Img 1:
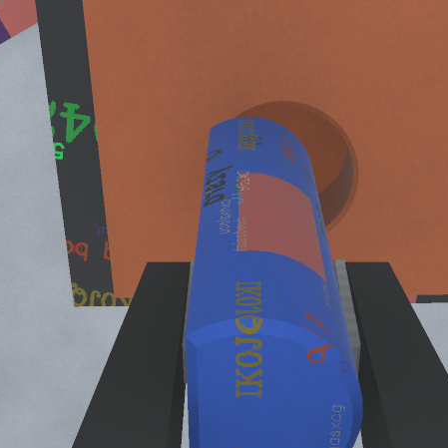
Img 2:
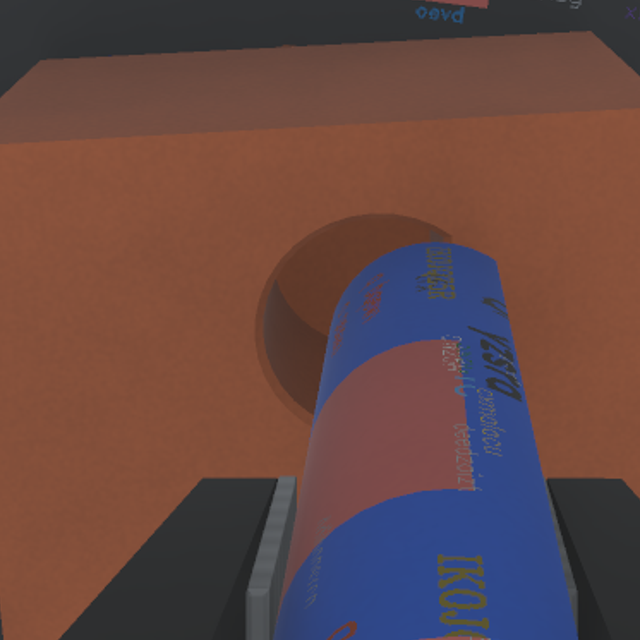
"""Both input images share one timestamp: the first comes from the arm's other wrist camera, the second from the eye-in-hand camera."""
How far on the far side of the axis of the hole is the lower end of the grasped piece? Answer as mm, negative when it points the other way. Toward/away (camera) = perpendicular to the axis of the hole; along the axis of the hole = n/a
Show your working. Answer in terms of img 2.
Img 2: leading end at (434, 341), hole at (377, 330)
Img 1: leading end at (248, 177), hole at (282, 176)
Let g be the gap along the axis, d the offset away from img 2's camera, and s the offset to the right in img 2
s ≈ 6.2 mm
In img 2 it looks 1.8 mm out along the axis: 0.42 g + 0.91 d - 0.05 s = 1.8
In img 1 it looks 0.8 mm out along the axis: 0.28 g - 0.94 d + 0.19 s = 0.8
Solving: g = 2.5 mm, d = 1.2 mm
So: 1.2
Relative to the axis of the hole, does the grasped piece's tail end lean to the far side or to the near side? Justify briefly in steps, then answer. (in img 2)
If it were straight, the grasped piece would be seen about 25° from end-on
It's seen about 21° from end-on
Its tail end leans 25 - 21 = 4° to the near side, so its leading end points to the far side
So: Near side
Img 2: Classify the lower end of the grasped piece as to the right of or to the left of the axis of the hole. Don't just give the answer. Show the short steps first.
Leading end at (434, 341), hole at (377, 330)
Gap along the axis ≈ 2.6 mm
Pushed straight in, it lands at (432, 331)
Its miss has a component of 54.4 px right
Scale that way ≈ 8.77 px/mm
Offset = 54.4 / 8.77 = 6.2 mm
So: Right
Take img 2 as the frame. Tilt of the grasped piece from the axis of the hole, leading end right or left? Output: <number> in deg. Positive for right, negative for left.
3
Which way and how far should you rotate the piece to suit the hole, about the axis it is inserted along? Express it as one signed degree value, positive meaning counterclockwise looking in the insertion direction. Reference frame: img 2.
+3°
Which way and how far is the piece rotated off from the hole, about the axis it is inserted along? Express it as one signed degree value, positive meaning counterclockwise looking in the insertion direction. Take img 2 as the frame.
-3°
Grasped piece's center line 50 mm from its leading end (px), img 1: (250, 310)
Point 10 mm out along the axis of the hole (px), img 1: (281, 192)
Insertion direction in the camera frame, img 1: [0.07, -0.38, 0.92]
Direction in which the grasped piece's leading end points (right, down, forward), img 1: [0.00, -0.44, 0.90]
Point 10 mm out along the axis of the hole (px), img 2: (381, 370)
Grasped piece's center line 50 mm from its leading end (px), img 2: (446, 597)
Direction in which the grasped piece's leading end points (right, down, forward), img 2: [0.00, -0.12, 0.99]
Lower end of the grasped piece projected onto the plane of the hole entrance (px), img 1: (248, 173)
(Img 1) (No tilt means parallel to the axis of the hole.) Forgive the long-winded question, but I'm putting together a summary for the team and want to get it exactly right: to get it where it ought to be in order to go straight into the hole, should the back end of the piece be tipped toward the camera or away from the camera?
Toward
